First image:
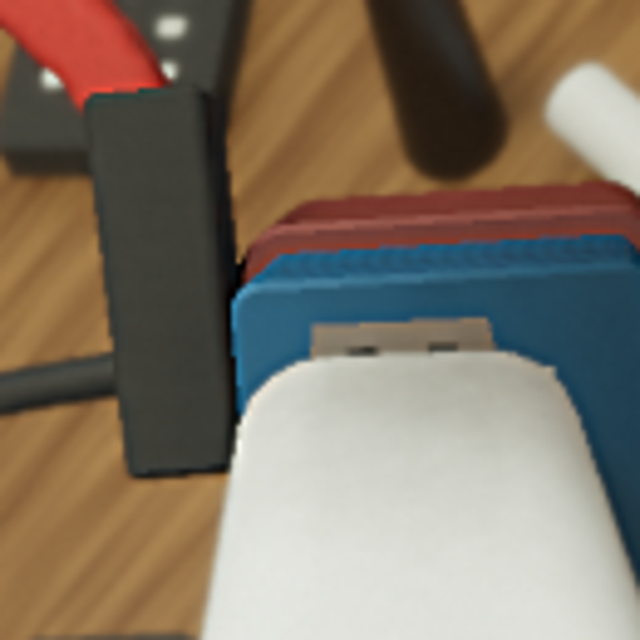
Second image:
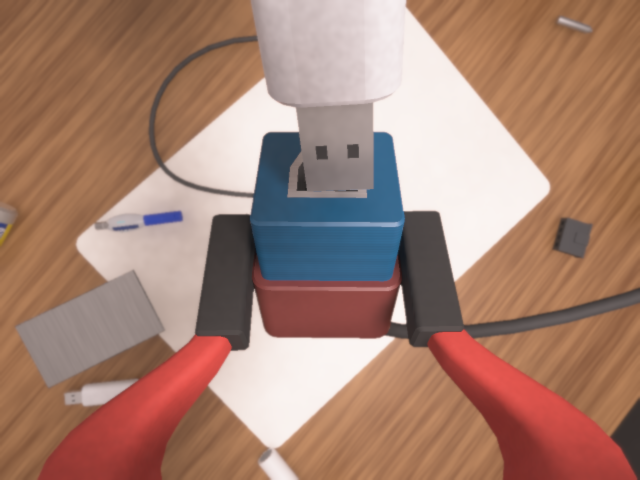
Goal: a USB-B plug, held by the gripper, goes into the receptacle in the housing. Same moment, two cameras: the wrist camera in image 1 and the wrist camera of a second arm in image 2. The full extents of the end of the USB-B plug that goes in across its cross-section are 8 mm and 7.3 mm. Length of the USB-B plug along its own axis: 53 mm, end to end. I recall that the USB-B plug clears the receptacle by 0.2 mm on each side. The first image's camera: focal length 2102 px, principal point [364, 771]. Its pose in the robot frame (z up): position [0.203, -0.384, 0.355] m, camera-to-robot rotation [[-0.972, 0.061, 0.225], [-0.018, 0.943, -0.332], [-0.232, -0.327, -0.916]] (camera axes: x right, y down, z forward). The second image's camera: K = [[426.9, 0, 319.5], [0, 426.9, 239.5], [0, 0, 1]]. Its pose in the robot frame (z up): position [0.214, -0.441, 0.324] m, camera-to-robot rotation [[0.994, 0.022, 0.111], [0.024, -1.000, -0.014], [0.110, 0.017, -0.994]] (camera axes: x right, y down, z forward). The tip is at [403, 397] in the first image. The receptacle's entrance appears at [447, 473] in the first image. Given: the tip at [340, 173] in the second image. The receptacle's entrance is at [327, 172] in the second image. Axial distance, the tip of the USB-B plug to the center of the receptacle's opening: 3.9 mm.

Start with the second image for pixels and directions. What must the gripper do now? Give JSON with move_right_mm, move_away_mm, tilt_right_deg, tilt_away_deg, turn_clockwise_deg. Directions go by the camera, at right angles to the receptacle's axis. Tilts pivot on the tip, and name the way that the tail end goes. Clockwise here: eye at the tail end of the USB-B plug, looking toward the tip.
{"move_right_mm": -1.8, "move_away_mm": 4.5, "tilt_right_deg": 5, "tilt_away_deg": -6, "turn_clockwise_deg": -1}
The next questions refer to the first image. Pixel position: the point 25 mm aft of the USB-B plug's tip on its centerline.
[418, 587]
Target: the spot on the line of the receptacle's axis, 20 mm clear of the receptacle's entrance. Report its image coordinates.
[425, 577]
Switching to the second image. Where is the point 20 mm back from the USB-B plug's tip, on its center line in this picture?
[329, 1]
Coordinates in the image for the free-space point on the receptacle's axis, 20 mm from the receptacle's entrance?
[328, 29]
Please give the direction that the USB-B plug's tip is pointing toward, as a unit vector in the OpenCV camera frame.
[0.09, 0.70, 0.71]
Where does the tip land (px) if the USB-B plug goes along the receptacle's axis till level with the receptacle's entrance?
[339, 195]
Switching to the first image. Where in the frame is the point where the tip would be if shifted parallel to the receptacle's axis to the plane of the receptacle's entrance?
[408, 383]
